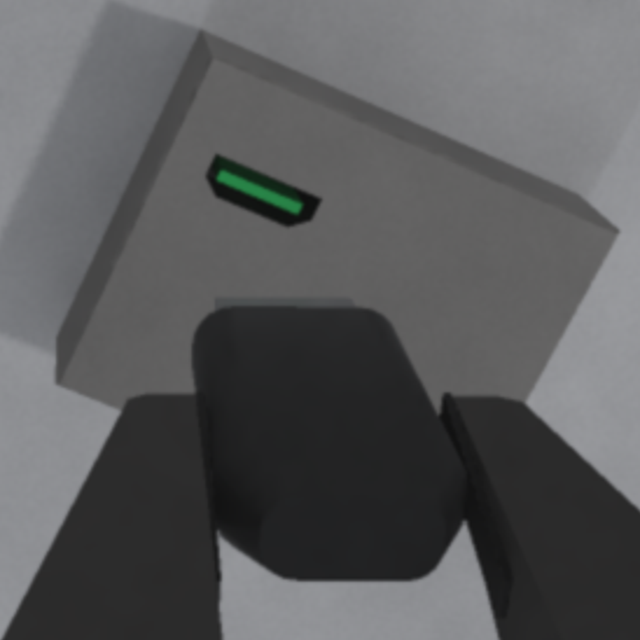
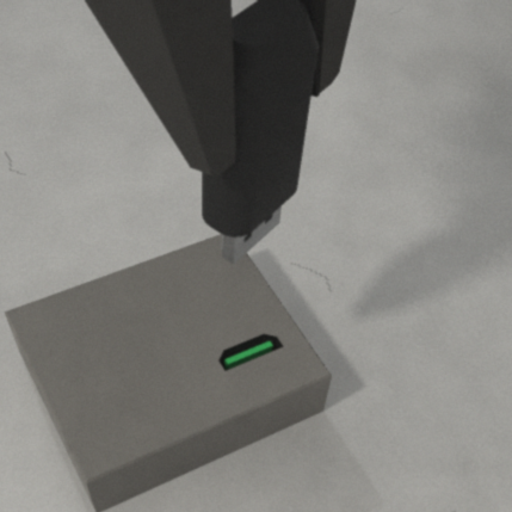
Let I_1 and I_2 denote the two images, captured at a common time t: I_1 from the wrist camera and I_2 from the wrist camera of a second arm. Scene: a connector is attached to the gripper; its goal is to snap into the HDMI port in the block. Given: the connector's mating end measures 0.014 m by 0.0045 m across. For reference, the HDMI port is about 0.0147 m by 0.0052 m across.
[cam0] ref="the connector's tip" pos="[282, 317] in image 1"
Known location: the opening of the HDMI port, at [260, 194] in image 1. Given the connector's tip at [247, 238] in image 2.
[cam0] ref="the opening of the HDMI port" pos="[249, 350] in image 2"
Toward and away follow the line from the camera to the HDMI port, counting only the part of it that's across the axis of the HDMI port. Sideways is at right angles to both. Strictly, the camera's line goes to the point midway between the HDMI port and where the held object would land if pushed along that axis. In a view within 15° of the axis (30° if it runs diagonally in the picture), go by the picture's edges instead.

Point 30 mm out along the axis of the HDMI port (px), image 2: [255, 256]

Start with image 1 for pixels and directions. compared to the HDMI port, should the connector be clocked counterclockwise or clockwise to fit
clockwise

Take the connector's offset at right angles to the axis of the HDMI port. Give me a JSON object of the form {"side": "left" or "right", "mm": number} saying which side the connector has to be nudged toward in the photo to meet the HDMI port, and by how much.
{"side": "right", "mm": 2.7}

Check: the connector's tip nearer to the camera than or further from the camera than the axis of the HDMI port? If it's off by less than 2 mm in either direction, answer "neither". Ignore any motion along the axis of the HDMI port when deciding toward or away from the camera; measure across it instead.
Further

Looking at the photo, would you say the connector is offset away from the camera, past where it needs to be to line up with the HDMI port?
Yes
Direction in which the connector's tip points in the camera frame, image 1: [0.01, -0.22, 0.98]
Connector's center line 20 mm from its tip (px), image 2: [254, 150]
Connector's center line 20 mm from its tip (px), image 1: [309, 403]

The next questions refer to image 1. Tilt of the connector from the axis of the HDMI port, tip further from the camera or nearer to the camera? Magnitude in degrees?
1° further
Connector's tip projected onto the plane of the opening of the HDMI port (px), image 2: [242, 337]
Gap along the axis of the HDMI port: 3.11 cm
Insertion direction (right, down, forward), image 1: [-0.02, -0.23, 0.97]
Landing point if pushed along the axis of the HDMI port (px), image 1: [246, 219]
